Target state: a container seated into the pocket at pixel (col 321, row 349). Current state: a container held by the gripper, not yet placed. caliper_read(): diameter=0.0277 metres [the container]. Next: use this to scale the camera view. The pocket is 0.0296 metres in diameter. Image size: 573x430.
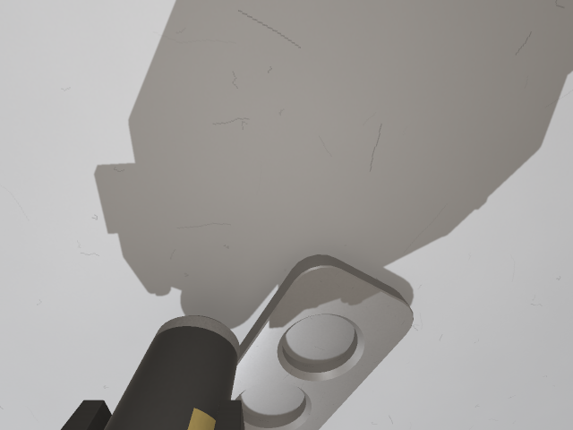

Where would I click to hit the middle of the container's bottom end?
[199, 340]

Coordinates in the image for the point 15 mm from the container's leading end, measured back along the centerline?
[183, 386]

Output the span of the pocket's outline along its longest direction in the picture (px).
78

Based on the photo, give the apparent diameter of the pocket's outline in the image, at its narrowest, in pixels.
58

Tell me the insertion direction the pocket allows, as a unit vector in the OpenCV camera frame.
[-0.07, -0.34, 0.94]

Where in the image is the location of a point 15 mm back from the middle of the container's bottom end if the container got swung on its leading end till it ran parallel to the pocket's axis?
[186, 383]

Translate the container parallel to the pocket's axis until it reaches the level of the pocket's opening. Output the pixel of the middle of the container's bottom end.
[202, 333]

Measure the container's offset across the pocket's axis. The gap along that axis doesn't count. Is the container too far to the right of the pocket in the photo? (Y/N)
N

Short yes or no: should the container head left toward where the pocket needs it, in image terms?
No

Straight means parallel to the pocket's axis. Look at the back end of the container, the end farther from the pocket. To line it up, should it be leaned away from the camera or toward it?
Toward it

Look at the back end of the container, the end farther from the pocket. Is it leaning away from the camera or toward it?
Away

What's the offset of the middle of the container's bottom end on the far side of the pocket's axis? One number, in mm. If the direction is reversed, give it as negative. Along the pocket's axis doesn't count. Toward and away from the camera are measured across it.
-9.4

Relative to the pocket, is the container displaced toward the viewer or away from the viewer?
Toward the viewer

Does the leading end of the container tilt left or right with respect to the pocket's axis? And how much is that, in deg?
4 deg right

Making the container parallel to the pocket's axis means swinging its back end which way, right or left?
right
